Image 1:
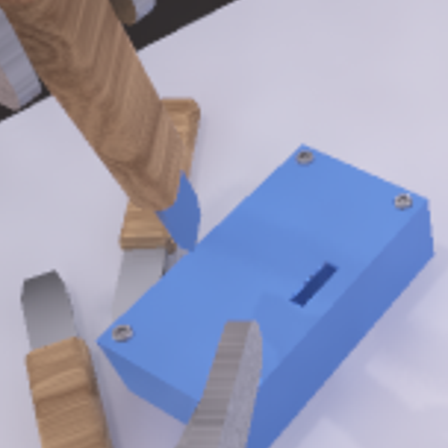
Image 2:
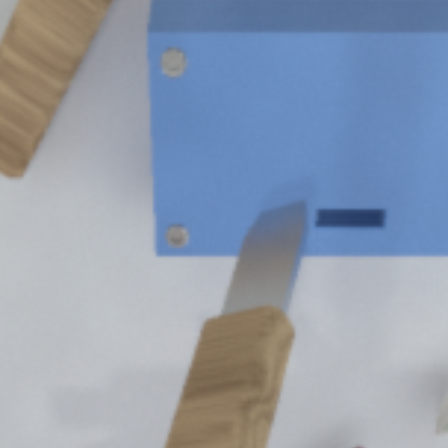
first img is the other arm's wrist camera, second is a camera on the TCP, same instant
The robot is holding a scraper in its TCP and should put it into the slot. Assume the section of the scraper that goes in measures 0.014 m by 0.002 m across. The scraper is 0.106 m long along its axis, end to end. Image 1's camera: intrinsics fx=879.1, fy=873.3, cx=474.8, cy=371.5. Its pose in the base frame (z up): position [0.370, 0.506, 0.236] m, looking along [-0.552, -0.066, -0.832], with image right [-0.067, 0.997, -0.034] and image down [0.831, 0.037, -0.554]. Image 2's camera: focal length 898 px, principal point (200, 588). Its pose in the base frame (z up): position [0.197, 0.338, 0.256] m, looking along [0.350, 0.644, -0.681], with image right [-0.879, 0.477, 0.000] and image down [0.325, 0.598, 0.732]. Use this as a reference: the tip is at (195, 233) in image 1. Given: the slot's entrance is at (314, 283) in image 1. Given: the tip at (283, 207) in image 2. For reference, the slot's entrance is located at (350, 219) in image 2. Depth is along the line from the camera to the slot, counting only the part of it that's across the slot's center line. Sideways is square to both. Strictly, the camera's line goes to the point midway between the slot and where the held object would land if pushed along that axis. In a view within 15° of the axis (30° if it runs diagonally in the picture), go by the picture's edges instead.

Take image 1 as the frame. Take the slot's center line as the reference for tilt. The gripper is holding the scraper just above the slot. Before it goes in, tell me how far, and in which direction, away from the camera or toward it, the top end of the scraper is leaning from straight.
21 degrees, toward the camera
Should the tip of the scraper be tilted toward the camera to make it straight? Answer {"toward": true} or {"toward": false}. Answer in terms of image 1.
{"toward": true}
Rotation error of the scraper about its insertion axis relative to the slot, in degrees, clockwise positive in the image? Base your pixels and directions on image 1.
-27
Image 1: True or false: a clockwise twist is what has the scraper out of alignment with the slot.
False
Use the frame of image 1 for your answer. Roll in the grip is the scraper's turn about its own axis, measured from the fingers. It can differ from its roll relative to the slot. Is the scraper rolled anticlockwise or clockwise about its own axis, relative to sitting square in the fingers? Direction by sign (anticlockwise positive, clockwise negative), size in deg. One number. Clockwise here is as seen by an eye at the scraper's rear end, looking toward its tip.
29
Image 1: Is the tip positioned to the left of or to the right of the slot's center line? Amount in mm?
Left, 25.1 mm
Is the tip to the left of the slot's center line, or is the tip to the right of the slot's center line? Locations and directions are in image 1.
Left
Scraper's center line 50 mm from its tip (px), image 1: (135, 137)
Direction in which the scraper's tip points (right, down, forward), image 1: [-0.07, 0.24, 0.97]
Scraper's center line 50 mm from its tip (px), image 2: (230, 393)
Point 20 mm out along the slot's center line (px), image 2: (360, 258)
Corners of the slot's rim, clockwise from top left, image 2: (317, 210), (385, 210), (383, 228), (315, 228)
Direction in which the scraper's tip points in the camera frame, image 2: [0.23, -0.87, 0.44]
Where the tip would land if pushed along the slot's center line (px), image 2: (275, 149)
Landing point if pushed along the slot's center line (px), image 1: (227, 305)
